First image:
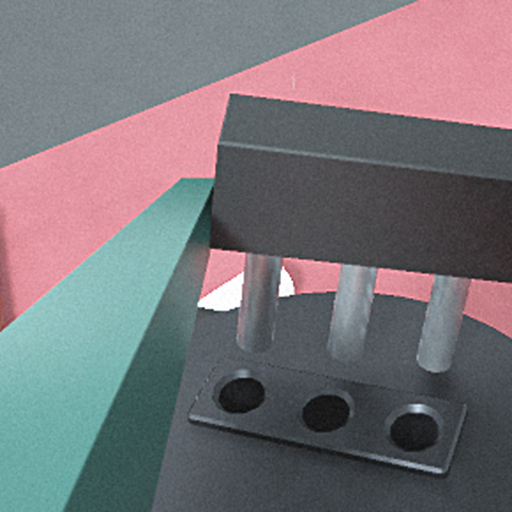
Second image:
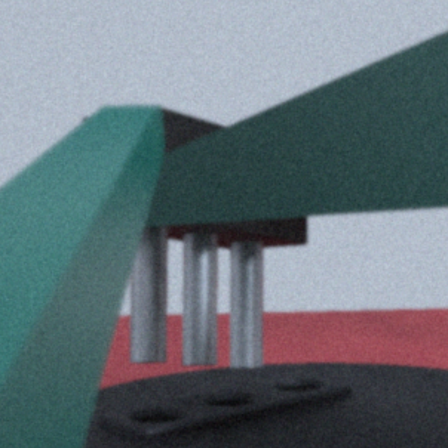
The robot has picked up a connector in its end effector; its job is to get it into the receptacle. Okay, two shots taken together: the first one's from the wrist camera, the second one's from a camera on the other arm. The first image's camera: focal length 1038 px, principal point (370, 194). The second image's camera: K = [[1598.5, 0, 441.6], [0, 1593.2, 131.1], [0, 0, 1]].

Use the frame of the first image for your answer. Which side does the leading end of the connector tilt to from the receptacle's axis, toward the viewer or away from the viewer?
Toward
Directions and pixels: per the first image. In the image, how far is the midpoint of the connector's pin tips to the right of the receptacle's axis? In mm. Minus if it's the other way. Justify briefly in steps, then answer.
Leading end at (344, 351), receptacle at (325, 408)
Gap along the axis ≈ 3.4 mm
Pushed straight in, it lands at (347, 368)
Its miss has a component of 27.5 px to the right
Scale that way ≈ 7.58 px/mm
Offset = 27.5 / 7.58 = 3.6 mm
So: +3.6
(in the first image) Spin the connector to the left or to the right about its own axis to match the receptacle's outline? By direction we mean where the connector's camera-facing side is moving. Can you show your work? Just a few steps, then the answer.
Across its leading end, its midline runs from (238, 339) to (449, 362)
Matched to the receptacle, that would run from (246, 319) to (446, 384)
So it's rolled about 19° to the right
So: Left
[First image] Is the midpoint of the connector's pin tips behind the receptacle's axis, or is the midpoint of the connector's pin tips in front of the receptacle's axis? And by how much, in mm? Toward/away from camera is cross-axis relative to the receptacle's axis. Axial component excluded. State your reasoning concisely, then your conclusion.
The first image: leading end at (344, 351), receptacle at (325, 408)
The second image: leading end at (199, 365), receptacle at (230, 399)
Let g be the gap along the axis, d the offset away from the first image's camera, and s the offset to the right in the first image
s ≈ 3.6 mm
In the first image it looks 7.0 mm out along the axis: 0.65 g + 0.76 d - 0.02 s = 7.0
In the second image it looks 4.8 mm out along the axis: 0.97 g + 0.1 d + 0.21 s = 4.8
Solving: g = 3.5 mm, d = 6.3 mm
So: Behind, 6.3 mm
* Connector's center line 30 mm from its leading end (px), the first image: (379, 154)
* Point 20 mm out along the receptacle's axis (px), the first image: (307, 297)
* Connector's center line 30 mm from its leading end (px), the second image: (201, 151)
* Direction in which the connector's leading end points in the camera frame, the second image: [0.02, 0.98, -0.19]
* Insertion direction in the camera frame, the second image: [-0.01, 1.00, 0.07]
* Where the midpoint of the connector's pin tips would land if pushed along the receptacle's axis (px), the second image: (199, 389)
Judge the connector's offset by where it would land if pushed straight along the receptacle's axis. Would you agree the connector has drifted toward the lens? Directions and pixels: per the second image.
No
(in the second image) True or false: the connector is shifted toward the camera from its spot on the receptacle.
False
